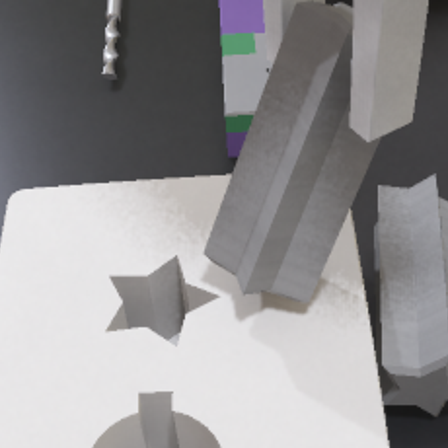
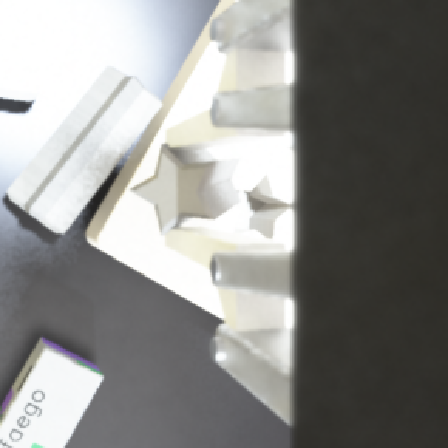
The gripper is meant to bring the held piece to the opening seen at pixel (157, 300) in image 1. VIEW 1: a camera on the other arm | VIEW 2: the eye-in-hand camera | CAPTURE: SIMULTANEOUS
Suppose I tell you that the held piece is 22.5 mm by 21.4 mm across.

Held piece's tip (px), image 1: (258, 276)
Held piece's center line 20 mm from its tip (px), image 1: (294, 187)
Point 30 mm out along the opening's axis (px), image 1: (139, 190)
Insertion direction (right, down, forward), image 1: [0.06, 0.63, 0.77]
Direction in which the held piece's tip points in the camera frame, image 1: [-0.31, 0.80, 0.51]
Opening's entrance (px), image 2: (259, 209)
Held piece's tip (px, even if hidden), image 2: (212, 178)
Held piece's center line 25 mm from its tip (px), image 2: (197, 183)
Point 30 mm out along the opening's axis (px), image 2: (300, 213)
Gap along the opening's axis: 4.7 mm
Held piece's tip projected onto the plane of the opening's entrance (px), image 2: (207, 178)
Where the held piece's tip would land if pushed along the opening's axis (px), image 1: (259, 291)
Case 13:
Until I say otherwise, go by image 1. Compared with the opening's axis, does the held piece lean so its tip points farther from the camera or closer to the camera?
Closer
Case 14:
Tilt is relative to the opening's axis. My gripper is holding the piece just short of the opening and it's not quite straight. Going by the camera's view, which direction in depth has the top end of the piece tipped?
Away from the camera
